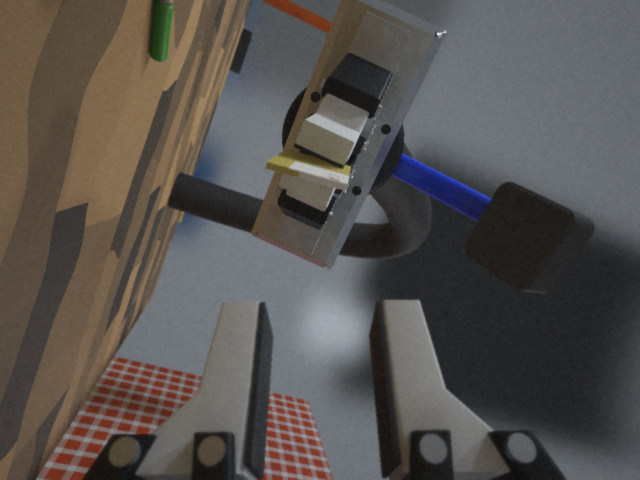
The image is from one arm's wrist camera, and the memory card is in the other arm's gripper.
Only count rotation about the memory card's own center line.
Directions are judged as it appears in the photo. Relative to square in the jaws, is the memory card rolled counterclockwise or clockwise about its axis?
Counterclockwise

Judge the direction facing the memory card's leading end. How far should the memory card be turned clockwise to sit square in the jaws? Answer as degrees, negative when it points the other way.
9
